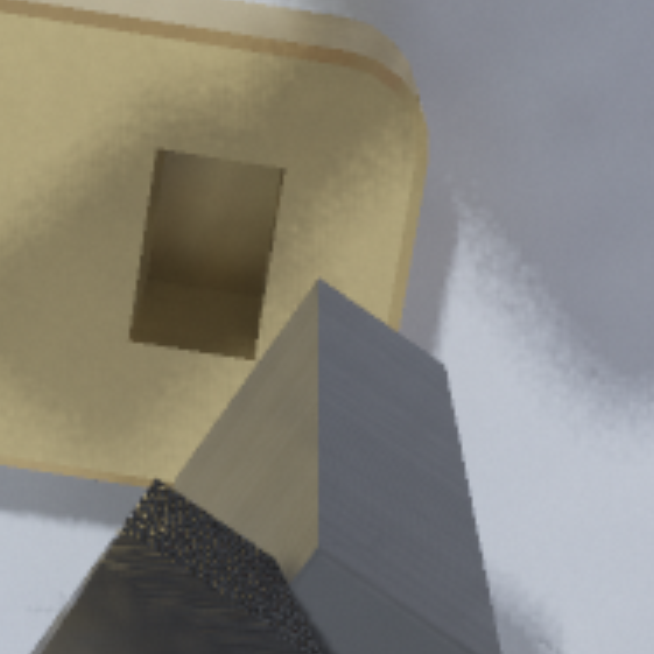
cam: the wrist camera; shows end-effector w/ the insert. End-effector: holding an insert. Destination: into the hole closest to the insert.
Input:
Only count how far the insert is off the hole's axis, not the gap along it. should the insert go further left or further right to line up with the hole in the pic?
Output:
further left
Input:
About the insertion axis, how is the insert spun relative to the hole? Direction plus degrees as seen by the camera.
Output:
CW 26.1°
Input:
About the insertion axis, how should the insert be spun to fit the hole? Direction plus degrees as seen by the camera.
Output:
CCW 26.1°
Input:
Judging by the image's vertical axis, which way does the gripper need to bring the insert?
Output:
Down
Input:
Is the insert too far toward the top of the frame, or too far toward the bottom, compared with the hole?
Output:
Too far toward the top
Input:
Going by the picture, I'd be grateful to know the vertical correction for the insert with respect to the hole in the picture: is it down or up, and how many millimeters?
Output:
Down, 3.9 mm
